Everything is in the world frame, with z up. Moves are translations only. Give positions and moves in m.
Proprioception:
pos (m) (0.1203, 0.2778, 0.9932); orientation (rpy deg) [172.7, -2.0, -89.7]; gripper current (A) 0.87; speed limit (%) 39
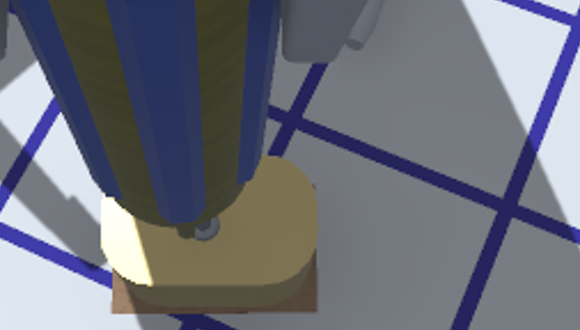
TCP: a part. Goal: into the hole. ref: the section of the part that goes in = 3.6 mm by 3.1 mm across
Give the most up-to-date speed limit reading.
39%

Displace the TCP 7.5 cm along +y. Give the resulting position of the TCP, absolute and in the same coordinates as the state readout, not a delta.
(0.1203, 0.3528, 0.9932)
